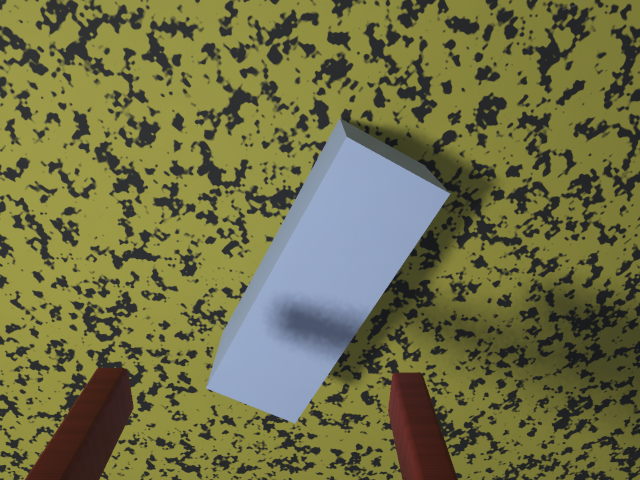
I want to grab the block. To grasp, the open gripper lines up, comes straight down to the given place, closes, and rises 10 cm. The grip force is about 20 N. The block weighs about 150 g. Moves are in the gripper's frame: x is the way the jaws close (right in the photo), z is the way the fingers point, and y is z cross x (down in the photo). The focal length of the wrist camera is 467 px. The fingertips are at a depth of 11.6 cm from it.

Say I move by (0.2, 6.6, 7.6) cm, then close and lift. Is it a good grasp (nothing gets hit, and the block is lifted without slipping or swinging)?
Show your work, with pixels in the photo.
Open fingertips: (212, 389) and (353, 391)
Their height above the table: 1.5 cm
Way in: clear.
The fingers overlap it by 2.3 cm from their tips.
They meet a corner or a slope.
That's too steep for friction to hold.
Answer: No

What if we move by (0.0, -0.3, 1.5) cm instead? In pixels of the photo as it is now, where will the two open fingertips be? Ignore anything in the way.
(149, 341) and (382, 345)

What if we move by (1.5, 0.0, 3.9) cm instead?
(219, 306) and (415, 310)
